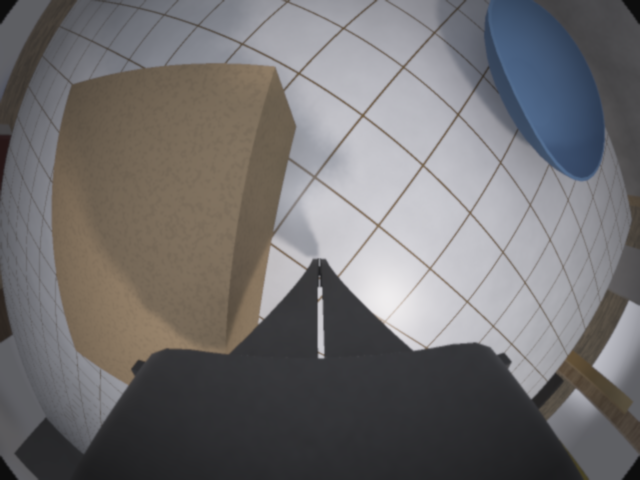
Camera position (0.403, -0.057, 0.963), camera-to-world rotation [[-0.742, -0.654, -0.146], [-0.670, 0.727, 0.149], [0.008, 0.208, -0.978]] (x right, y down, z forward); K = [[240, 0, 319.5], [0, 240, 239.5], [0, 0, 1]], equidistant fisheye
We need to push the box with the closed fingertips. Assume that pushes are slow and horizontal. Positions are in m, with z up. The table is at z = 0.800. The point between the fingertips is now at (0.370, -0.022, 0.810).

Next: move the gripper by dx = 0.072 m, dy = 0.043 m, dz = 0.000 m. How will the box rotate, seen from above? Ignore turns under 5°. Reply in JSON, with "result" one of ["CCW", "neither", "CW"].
{"result": "neither"}

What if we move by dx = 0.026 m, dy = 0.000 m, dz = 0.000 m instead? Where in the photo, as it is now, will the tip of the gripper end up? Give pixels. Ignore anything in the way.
(289, 238)

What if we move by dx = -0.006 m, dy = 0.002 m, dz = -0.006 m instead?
(323, 268)
